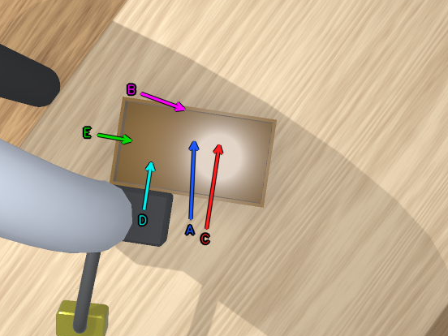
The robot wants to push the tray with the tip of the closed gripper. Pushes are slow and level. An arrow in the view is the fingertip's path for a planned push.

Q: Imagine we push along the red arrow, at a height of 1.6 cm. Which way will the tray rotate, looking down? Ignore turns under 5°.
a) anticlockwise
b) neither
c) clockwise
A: a
